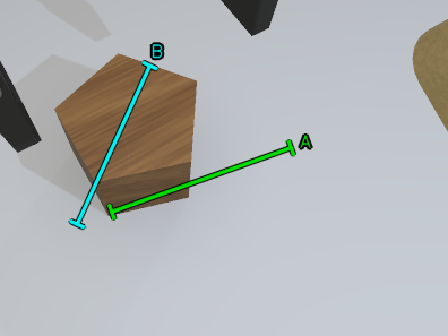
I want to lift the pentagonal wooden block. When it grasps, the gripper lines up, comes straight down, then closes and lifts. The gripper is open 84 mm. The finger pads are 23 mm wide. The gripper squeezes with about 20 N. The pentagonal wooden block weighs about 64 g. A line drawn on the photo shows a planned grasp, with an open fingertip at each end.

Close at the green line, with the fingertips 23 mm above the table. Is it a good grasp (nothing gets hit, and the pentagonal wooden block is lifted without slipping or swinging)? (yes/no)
no
